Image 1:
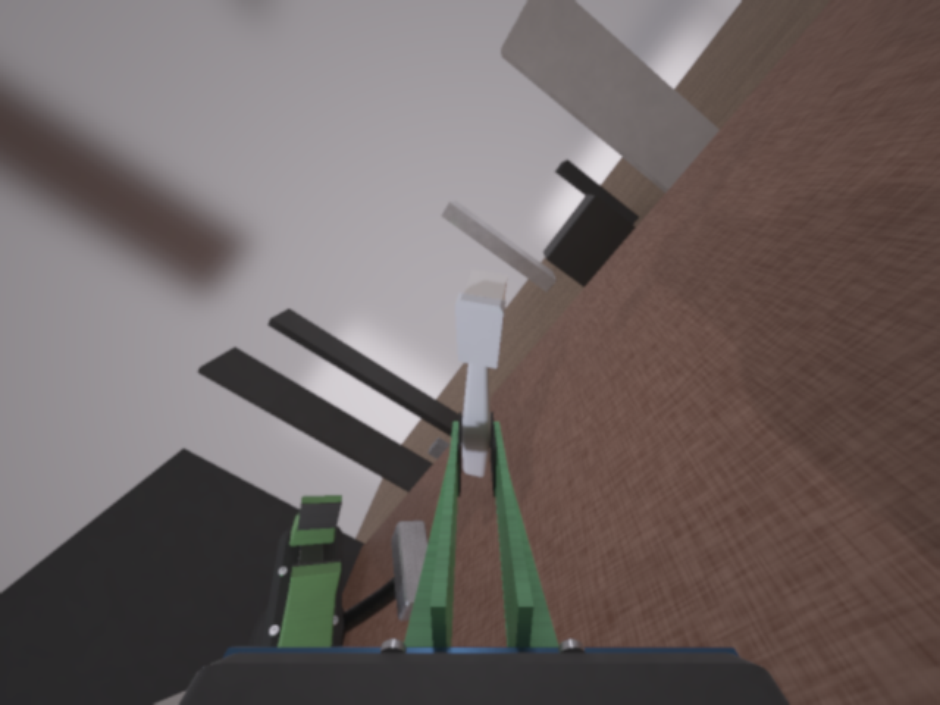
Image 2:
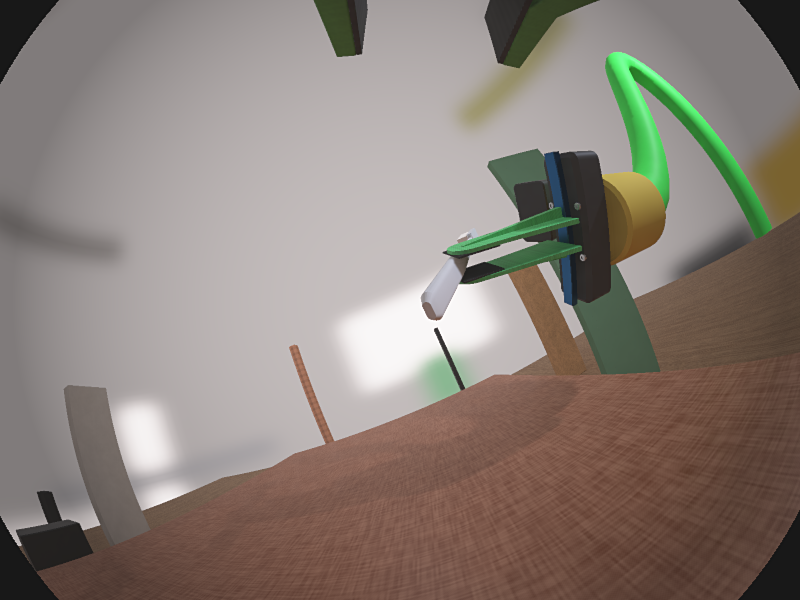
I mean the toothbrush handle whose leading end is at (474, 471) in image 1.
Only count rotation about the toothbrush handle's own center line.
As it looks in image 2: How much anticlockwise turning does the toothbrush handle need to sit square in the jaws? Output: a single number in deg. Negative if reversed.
-13
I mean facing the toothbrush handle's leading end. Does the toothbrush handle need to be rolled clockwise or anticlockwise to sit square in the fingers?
Clockwise
